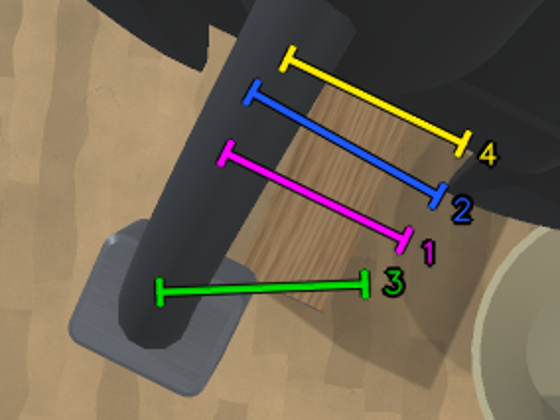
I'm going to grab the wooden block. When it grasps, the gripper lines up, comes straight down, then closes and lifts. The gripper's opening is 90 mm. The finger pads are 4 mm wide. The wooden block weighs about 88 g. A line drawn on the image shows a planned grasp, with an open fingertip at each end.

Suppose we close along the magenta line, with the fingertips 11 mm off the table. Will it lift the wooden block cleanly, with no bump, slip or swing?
Yes
